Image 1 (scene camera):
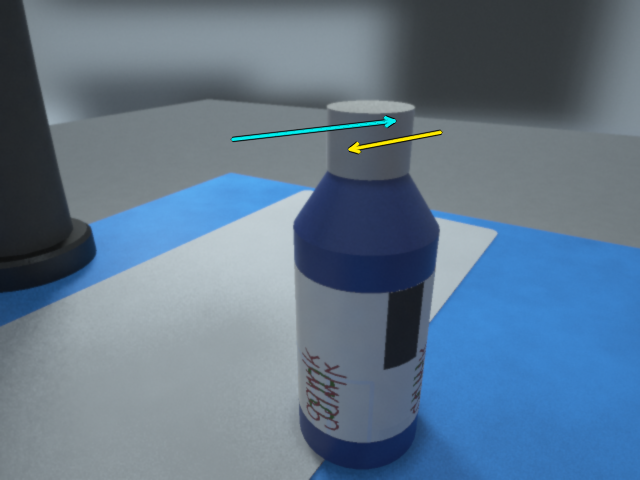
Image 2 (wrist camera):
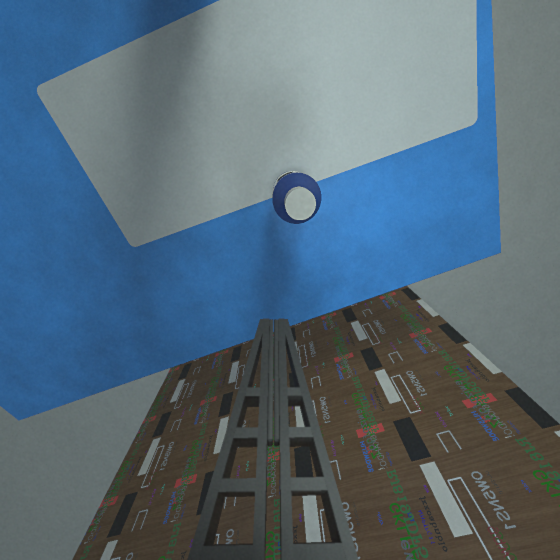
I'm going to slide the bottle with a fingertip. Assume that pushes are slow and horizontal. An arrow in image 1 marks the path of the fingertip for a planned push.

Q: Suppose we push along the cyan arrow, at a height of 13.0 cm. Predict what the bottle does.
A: It starts to tip over.
